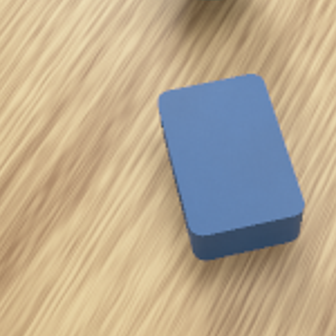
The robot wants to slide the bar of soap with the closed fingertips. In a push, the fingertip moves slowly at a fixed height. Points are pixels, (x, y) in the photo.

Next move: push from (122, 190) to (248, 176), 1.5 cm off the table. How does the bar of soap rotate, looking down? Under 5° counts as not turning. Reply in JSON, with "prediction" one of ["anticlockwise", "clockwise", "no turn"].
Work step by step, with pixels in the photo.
In the photo, it goes mostly right.
The center of mass is at (228, 165).
The push's line passes below the center of mass.
Pushing right, below the center of mass, turns it counterclockwise.
Answer: {"prediction": "anticlockwise"}
